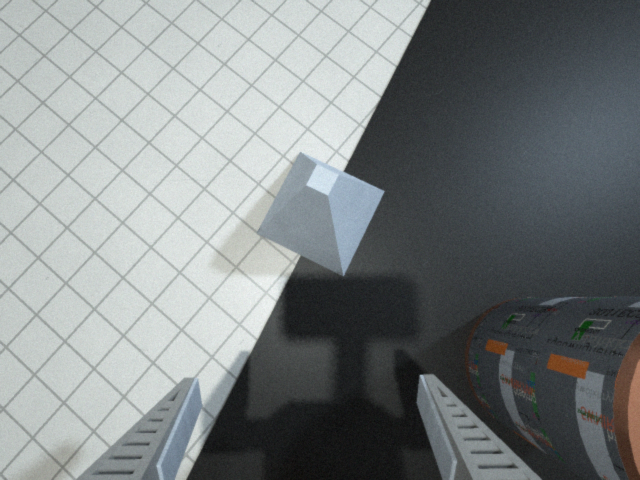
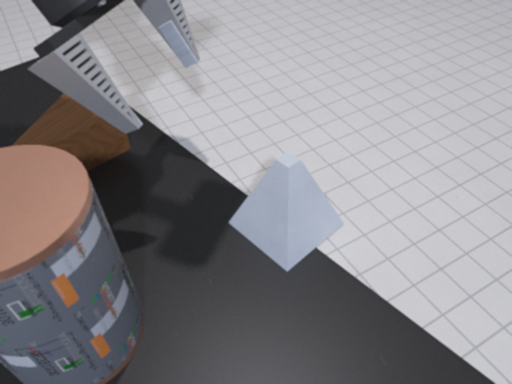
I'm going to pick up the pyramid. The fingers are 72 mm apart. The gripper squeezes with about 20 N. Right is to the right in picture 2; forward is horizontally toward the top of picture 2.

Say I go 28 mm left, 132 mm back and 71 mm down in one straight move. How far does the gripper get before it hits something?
About 39 mm
